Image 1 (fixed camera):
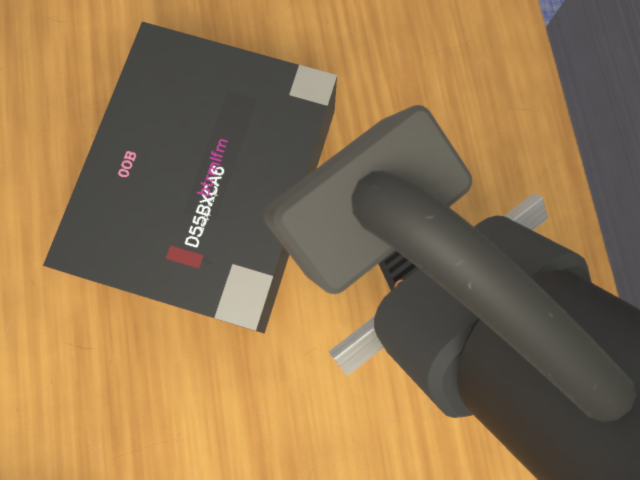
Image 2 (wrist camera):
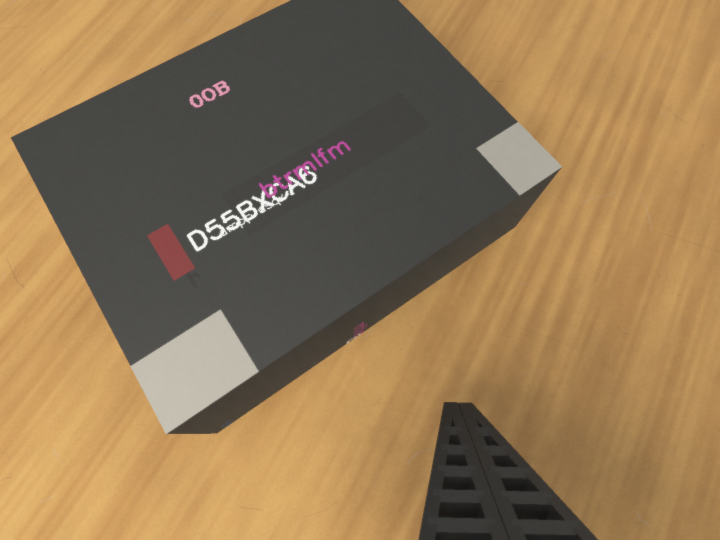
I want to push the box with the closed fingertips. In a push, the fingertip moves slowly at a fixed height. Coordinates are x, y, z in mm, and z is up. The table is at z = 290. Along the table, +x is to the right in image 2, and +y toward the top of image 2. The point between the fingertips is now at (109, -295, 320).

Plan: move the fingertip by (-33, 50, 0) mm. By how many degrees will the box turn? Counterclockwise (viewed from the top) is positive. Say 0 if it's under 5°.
0
